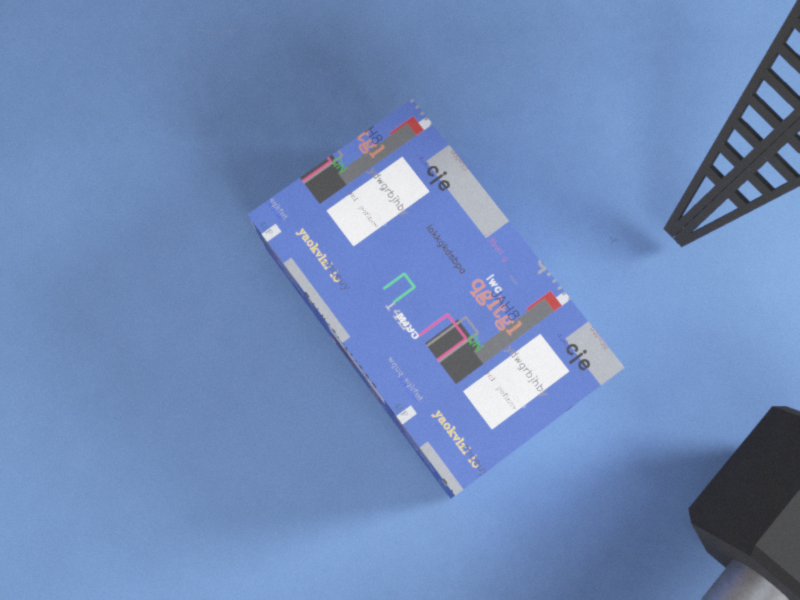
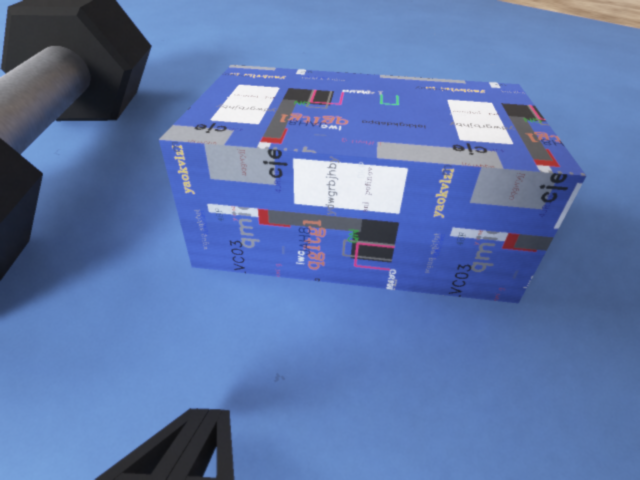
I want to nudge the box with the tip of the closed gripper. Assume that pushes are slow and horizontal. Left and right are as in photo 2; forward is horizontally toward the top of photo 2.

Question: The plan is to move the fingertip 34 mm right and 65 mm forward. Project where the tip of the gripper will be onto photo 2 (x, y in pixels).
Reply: (342, 240)

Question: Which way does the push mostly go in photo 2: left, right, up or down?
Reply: up

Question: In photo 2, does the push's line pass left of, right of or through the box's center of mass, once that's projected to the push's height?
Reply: Through it

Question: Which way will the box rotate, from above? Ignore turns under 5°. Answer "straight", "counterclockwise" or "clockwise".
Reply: straight
